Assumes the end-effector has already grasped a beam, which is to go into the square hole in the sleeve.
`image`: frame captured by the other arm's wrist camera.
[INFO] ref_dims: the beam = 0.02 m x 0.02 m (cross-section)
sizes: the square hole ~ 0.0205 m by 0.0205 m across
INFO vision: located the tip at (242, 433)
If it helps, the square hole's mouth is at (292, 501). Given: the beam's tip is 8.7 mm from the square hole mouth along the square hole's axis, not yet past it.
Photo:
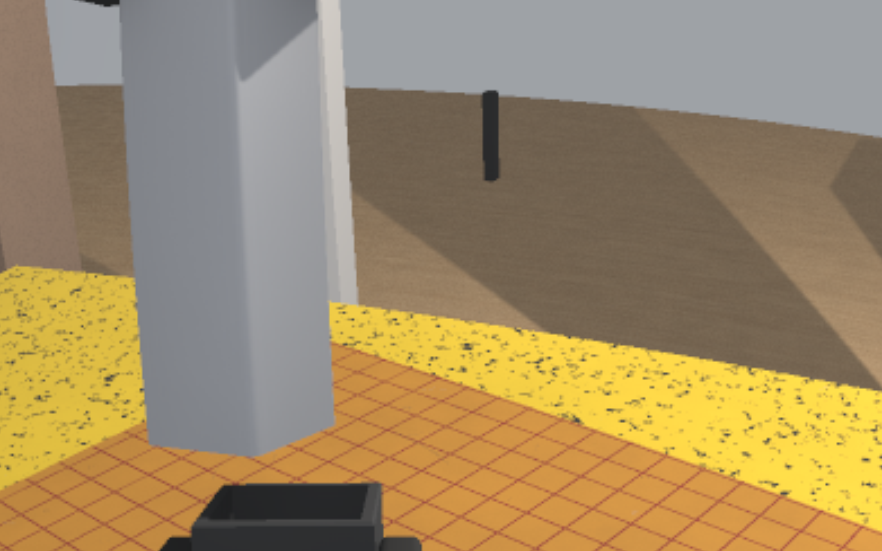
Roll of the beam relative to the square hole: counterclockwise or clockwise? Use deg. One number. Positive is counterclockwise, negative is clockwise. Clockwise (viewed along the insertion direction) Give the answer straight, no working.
-29.0
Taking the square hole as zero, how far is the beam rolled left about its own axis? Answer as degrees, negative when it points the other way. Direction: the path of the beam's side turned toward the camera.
29.0
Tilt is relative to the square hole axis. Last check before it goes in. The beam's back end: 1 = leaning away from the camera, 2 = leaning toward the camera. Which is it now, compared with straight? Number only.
2
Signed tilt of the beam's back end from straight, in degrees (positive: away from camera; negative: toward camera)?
-3.6°
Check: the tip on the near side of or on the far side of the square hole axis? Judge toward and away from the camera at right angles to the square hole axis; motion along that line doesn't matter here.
far side
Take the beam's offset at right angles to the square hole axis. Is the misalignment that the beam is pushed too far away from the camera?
Yes
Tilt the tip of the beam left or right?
Left
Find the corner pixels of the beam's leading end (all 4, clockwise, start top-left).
(144, 444), (230, 413), (338, 423), (255, 457)
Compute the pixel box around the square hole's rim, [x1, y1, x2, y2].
[206, 484, 369, 520]
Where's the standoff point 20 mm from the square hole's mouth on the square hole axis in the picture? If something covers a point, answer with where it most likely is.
(287, 358)
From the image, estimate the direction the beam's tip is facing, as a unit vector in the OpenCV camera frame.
[0.03, 0.94, 0.34]
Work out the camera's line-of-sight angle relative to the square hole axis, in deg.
76.7
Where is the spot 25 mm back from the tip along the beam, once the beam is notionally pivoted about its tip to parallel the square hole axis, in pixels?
(237, 258)
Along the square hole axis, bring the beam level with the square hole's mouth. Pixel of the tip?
(244, 493)
